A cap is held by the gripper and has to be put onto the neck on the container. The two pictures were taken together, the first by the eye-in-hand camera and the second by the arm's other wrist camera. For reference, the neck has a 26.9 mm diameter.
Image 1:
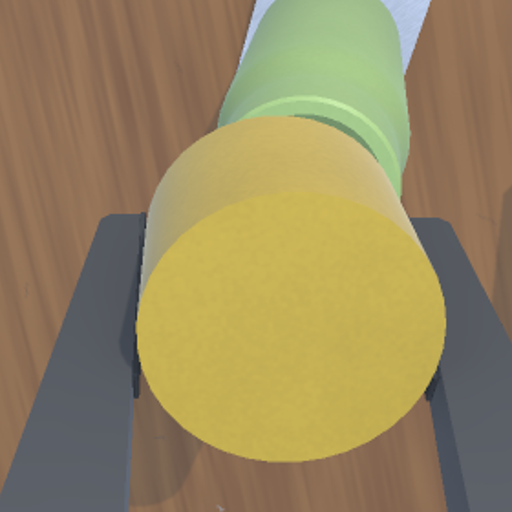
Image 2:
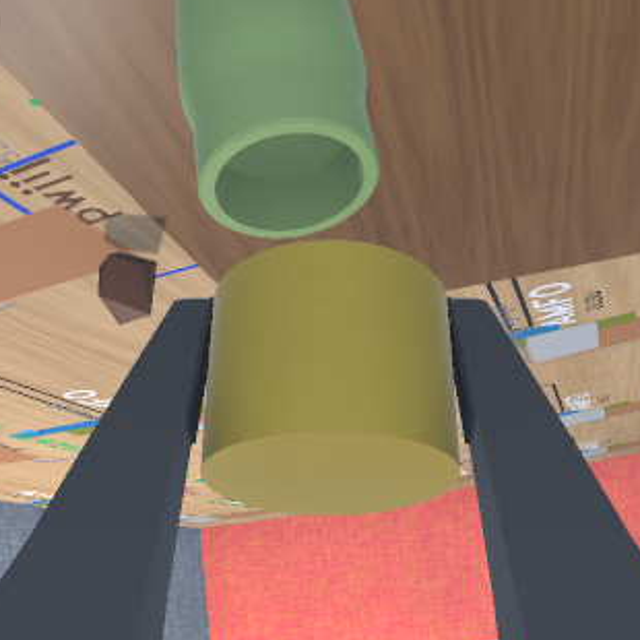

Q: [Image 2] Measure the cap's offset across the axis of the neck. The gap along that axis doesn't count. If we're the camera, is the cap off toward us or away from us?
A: away from us
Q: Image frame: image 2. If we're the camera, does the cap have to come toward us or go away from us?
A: toward us
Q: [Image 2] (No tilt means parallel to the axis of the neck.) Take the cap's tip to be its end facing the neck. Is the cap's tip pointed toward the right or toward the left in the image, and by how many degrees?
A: Toward the right, 9.1°
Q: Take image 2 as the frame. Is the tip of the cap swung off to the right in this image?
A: Yes.
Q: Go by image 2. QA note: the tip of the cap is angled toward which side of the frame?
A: Right
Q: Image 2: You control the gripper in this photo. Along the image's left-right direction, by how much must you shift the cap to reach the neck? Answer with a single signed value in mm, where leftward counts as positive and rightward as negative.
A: +2.5 mm
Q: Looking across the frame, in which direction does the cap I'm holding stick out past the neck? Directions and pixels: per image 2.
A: To the right.
